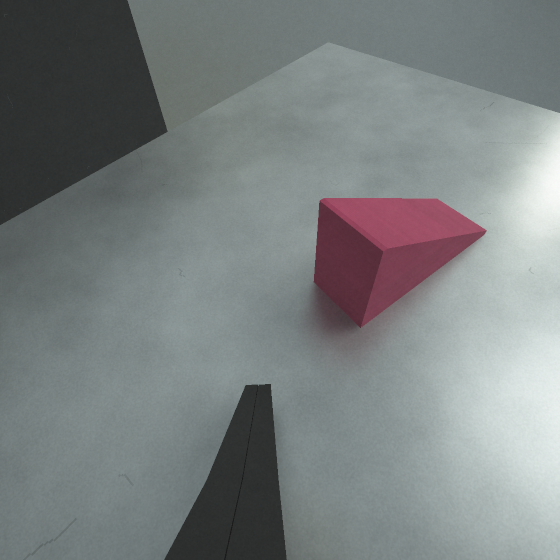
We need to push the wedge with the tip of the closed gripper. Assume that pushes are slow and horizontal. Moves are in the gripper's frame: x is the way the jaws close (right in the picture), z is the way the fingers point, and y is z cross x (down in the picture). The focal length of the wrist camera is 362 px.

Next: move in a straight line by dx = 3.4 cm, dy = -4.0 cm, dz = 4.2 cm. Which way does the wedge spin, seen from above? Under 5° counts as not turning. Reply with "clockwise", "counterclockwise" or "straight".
clockwise

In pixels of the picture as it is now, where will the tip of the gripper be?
(339, 266)

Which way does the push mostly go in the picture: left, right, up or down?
up

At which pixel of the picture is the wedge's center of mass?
(391, 246)

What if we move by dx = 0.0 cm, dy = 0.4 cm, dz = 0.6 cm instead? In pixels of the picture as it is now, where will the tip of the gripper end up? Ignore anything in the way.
(261, 406)

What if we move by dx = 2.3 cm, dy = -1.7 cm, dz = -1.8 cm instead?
(333, 377)

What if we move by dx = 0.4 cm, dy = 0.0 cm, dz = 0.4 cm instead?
(272, 398)
